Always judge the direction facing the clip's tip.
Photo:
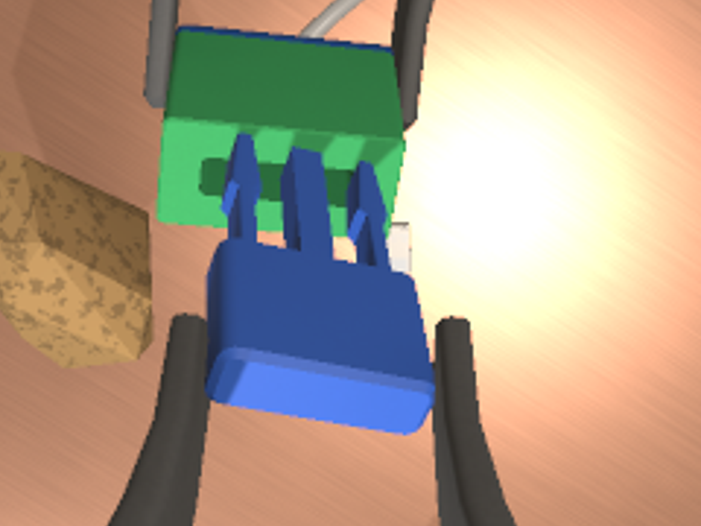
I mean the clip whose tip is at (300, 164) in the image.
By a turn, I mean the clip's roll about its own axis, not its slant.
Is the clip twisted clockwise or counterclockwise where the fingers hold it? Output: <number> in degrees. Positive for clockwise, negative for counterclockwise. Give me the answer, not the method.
-18
